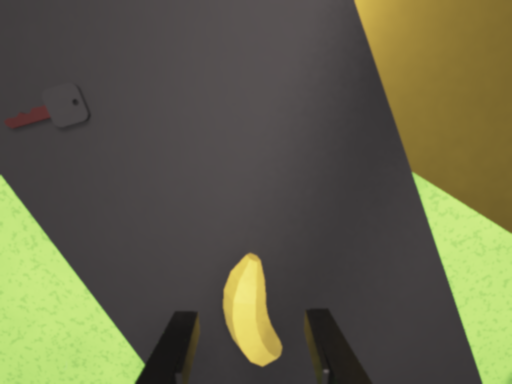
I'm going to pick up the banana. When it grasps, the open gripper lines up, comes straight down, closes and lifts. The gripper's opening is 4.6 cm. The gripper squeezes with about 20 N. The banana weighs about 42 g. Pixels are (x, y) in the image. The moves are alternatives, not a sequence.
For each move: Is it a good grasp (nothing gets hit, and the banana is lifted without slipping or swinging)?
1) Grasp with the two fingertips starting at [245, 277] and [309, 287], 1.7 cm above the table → No.
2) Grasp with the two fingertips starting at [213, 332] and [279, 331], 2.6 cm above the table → No.
